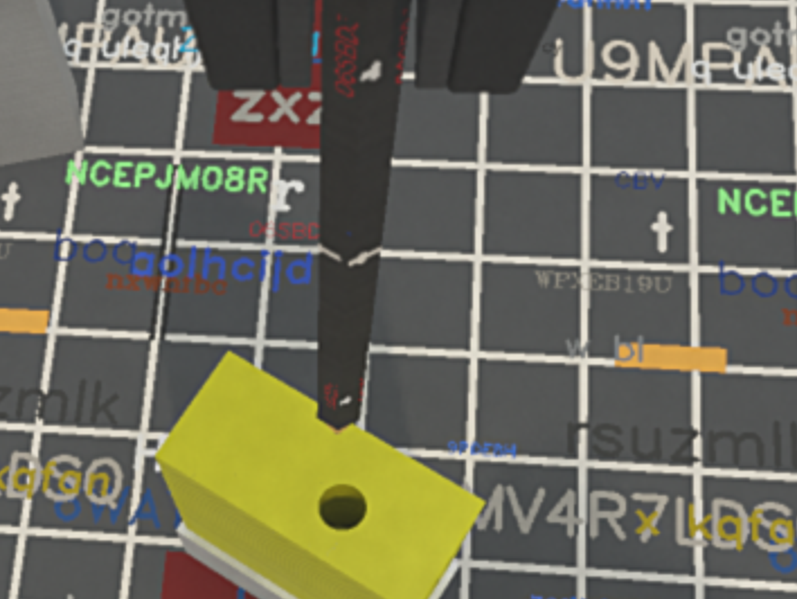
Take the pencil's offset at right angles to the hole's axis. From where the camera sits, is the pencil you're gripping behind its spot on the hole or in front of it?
In front
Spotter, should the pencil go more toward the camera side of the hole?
No
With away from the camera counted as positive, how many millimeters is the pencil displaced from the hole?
-2.2 mm
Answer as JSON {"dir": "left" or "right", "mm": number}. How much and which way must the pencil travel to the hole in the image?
{"dir": "right", "mm": 2.3}
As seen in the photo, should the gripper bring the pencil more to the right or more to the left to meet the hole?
It should bring it more to the right.
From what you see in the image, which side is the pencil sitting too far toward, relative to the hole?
The left
